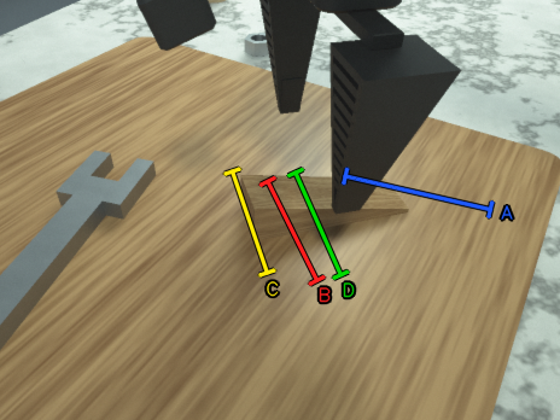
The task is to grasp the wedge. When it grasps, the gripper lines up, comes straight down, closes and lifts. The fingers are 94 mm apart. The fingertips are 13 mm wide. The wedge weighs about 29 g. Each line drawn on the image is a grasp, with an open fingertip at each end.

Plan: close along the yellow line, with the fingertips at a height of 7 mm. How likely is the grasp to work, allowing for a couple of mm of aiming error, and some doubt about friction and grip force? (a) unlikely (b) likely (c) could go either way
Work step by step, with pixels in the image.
Open fingertips: (232, 171) and (267, 272)
Way in: clear.
The fingers overlap it by 18 mm from their tips.
Width at the pads: 32 mm
Once gripped, the pads press on it head-on.
Weight: about 29 g
Center of mass: (305, 202), 36 mm horizontally from the middle of where it's gripped
The pads can hold that.
Answer: b
